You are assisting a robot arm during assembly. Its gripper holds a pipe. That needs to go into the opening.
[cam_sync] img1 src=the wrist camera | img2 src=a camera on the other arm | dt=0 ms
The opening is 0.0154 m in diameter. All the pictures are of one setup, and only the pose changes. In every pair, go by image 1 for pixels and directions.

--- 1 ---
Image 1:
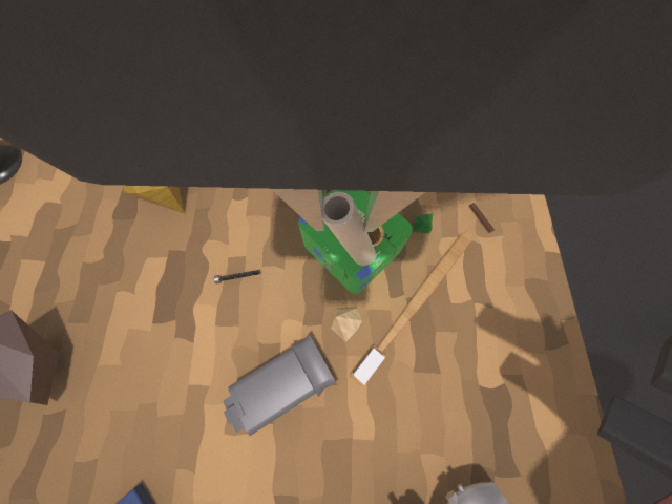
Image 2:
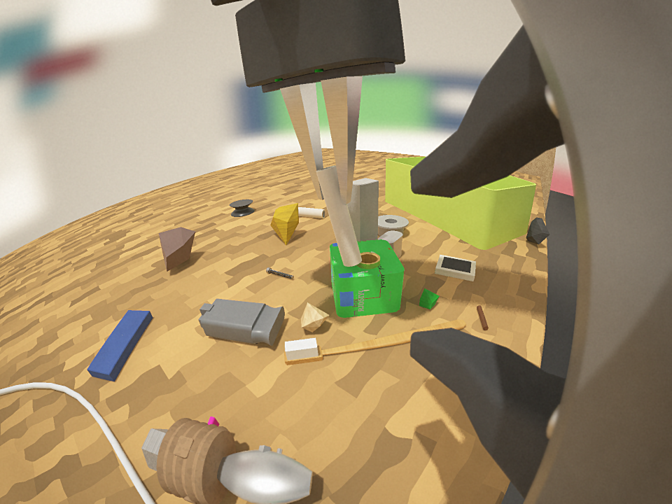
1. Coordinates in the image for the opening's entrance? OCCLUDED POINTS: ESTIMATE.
[368, 232]
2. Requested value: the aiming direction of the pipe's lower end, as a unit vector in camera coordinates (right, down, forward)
[0.22, 0.26, 0.94]

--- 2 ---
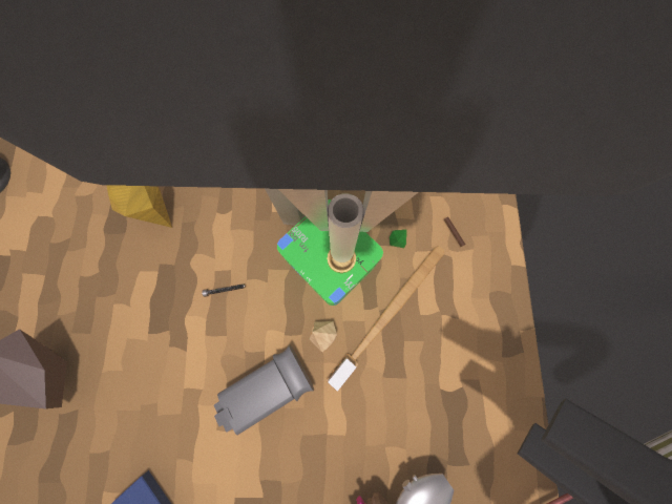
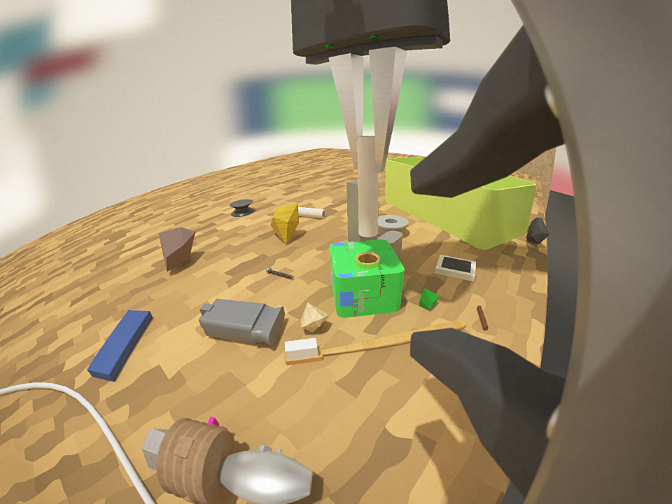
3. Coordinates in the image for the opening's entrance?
[341, 258]
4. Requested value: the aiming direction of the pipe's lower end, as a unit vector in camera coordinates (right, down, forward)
[-0.01, 0.22, 0.98]

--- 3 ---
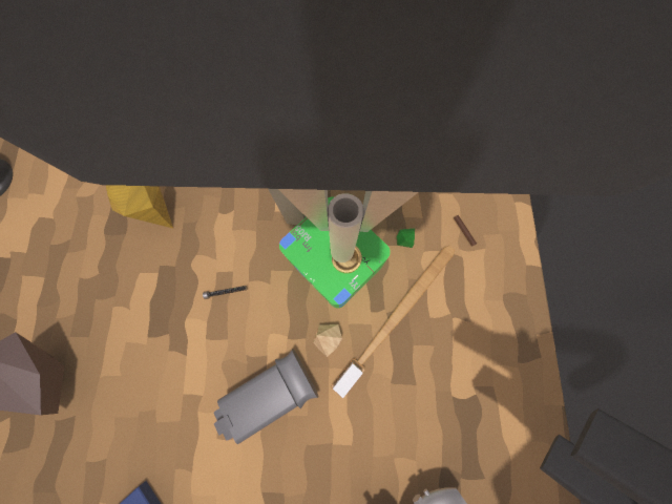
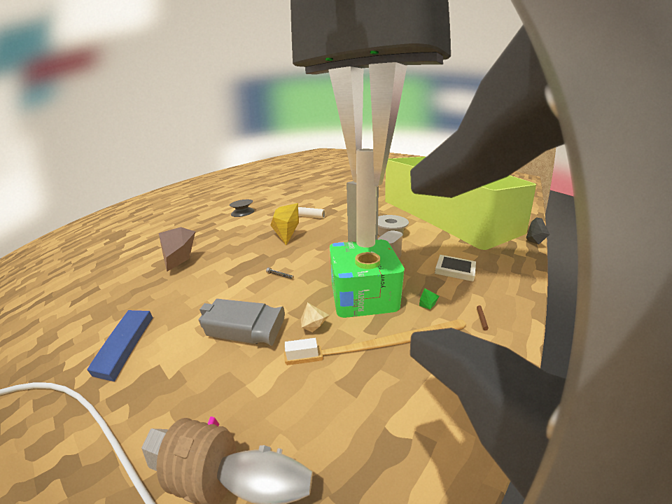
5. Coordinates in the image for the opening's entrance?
[346, 257]
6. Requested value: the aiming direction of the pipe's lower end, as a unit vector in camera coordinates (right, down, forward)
[-0.01, 0.22, 0.98]

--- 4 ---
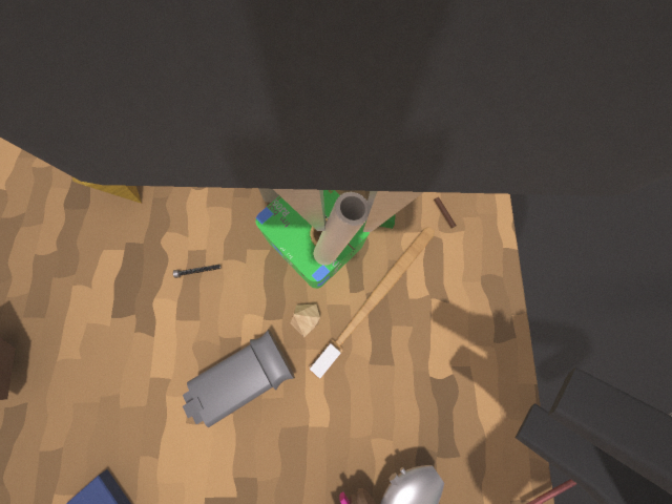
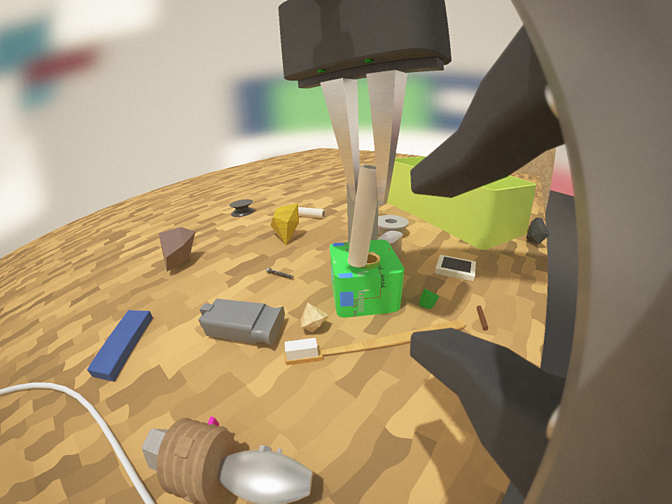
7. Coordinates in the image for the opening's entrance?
[325, 233]
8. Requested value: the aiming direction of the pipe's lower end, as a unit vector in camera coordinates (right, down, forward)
[-0.19, 0.26, 0.95]

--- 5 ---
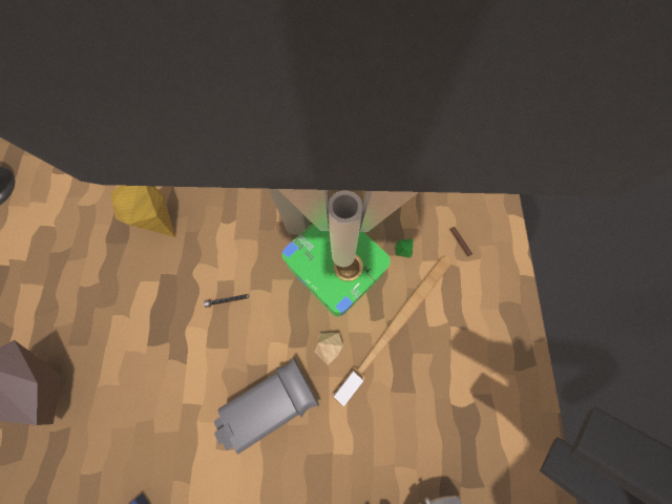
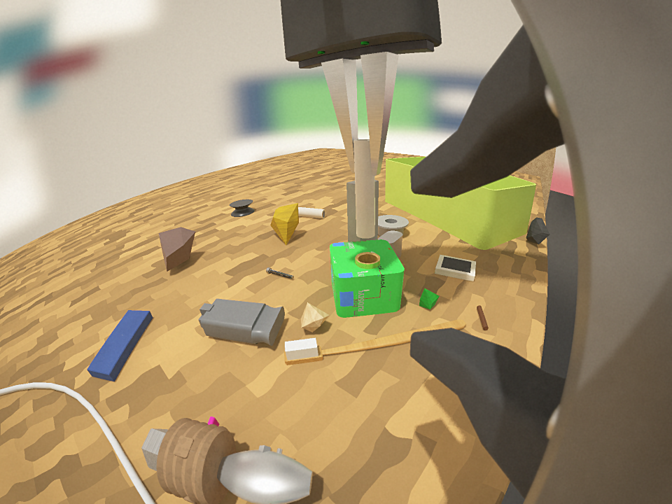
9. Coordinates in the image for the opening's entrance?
[348, 266]
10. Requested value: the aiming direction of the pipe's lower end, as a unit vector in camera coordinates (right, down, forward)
[0.01, 0.28, 0.96]
